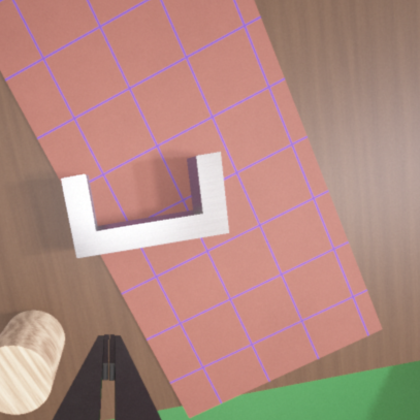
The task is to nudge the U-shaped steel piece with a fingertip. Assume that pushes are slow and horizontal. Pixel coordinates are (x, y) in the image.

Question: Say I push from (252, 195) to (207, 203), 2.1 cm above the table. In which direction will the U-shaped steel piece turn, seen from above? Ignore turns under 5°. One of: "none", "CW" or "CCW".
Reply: none
